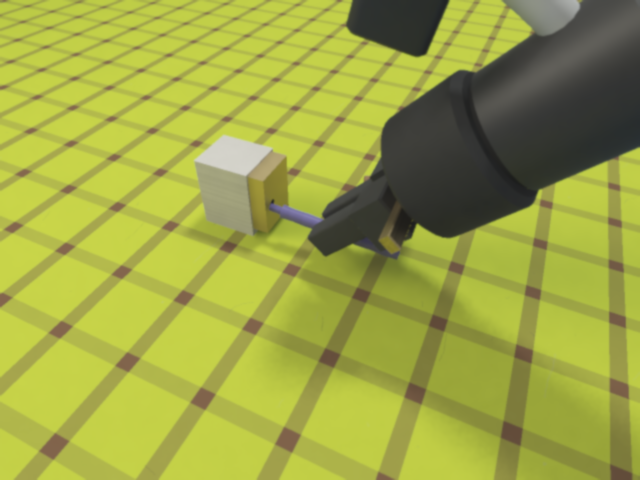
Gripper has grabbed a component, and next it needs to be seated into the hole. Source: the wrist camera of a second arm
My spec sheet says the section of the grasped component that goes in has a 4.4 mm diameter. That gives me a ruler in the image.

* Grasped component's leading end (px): x=270, y=207
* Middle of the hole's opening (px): x=272, y=202
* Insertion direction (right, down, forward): [-0.92, -0.29, 0.28]
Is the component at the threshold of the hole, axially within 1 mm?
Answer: Yes
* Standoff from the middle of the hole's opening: 0.9 mm
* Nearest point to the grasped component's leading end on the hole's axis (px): x=273, y=203
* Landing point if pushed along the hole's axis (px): x=269, y=206
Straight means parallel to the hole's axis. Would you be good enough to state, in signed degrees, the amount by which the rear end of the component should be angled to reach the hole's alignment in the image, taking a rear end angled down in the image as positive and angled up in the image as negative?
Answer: -3°
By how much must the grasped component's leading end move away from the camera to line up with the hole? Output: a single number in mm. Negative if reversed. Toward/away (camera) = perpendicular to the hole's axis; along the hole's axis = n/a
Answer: +2.5
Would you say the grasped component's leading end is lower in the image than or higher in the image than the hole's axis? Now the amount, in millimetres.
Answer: 2.6 mm lower
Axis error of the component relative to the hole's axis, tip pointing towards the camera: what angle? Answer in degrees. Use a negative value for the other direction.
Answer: +5
